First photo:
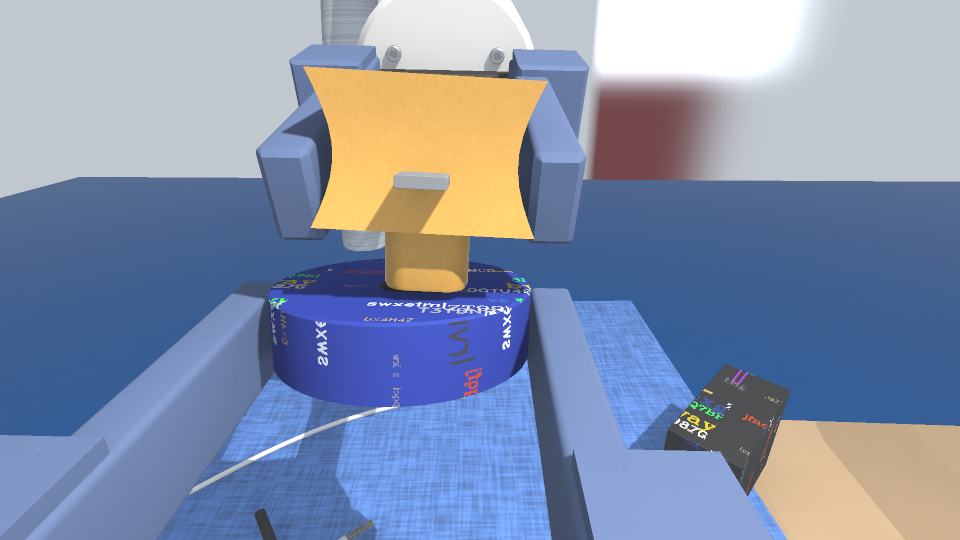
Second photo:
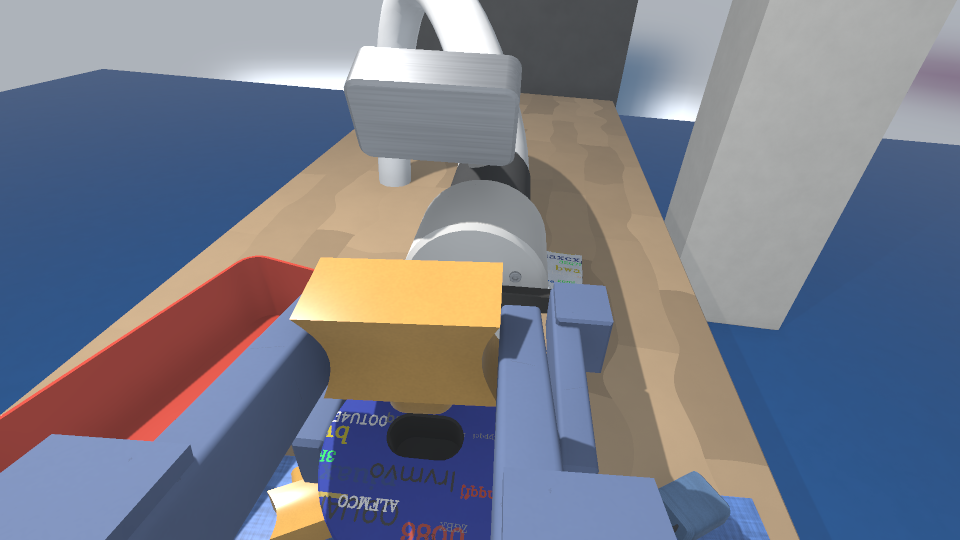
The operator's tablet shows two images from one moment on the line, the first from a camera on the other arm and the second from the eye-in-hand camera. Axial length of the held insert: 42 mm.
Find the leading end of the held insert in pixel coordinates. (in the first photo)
x=426, y=284

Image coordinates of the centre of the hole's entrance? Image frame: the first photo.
x=422, y=285

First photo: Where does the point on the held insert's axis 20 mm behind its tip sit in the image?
x=428, y=193

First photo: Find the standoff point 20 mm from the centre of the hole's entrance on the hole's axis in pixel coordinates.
x=421, y=202

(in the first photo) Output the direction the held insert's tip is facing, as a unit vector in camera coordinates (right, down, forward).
[-0.05, 0.96, 0.27]

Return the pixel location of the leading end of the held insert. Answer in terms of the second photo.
x=422, y=398

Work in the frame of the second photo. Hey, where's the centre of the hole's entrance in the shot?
x=425, y=435

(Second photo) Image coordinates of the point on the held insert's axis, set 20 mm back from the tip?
x=414, y=353

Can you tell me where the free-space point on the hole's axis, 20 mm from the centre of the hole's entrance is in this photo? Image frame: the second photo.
x=419, y=397

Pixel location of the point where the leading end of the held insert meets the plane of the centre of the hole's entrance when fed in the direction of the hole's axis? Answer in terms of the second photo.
x=423, y=403

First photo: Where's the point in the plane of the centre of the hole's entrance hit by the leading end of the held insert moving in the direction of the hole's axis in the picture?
x=426, y=296

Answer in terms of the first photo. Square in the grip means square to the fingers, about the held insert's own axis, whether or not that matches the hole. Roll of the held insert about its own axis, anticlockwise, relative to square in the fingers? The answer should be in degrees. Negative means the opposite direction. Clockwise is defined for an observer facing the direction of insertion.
0

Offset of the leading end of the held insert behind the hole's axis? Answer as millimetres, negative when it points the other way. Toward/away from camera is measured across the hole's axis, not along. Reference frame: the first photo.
-9.5

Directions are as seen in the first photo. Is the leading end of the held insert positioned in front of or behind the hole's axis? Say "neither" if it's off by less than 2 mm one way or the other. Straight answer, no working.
in front

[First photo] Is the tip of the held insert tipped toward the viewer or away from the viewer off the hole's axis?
away

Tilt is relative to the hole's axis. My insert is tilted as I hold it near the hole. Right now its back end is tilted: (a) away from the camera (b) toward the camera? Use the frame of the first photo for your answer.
b

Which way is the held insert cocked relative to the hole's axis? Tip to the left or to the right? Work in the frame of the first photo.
left

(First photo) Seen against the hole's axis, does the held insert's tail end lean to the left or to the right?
right

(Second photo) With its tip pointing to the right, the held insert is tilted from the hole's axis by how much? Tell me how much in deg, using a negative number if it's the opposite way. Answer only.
1
